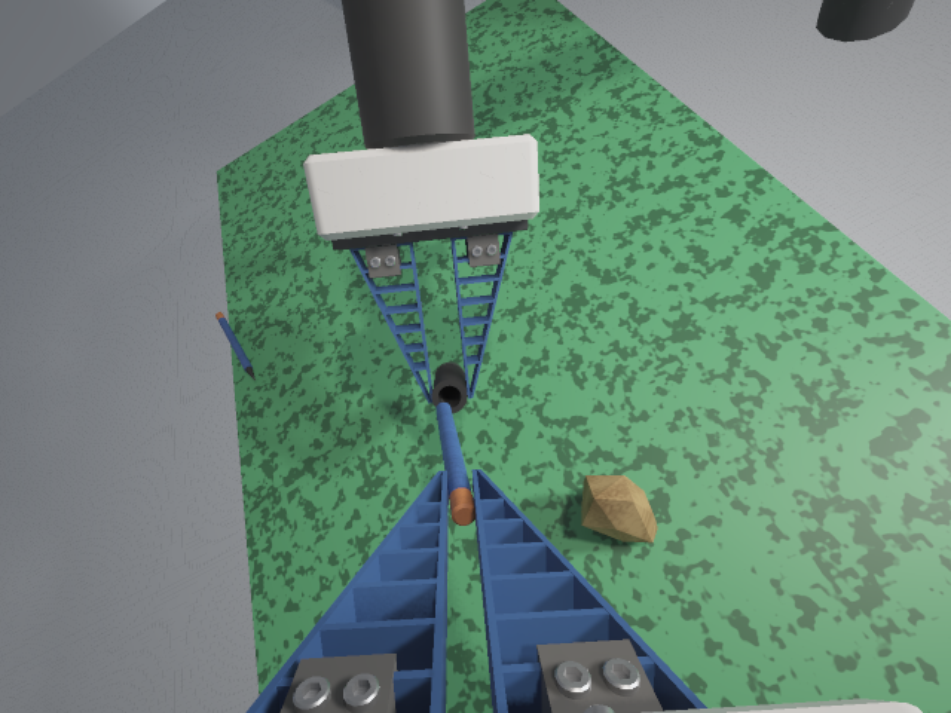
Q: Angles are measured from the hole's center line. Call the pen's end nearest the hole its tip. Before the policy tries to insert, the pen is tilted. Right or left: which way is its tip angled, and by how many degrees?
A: Left, 4.9 degrees

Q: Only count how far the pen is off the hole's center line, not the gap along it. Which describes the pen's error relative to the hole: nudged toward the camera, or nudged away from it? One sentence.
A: It's nudged toward the camera.

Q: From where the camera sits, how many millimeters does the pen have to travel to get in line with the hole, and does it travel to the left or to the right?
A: 4.8 mm, to the right
